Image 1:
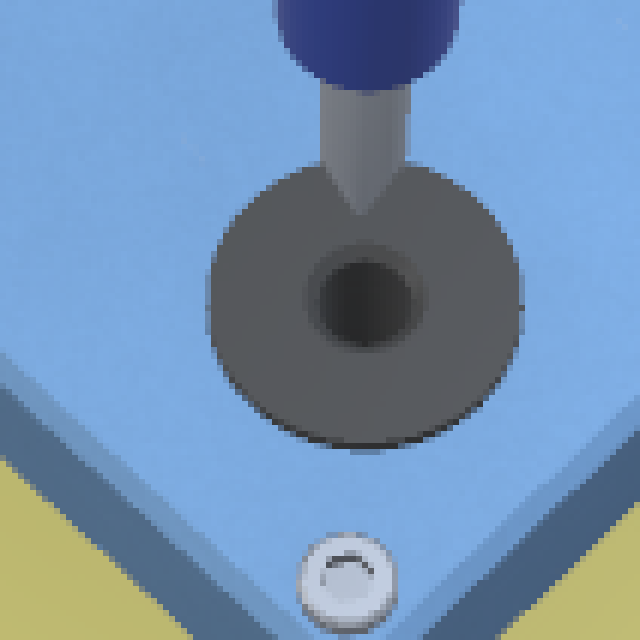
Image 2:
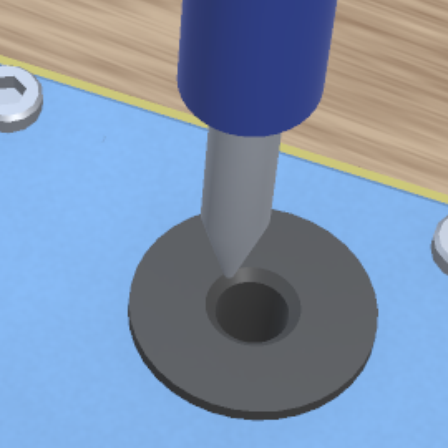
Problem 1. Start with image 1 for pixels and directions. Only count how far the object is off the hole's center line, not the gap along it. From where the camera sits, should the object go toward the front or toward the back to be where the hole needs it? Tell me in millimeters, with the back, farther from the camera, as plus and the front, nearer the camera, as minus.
-3.2 mm
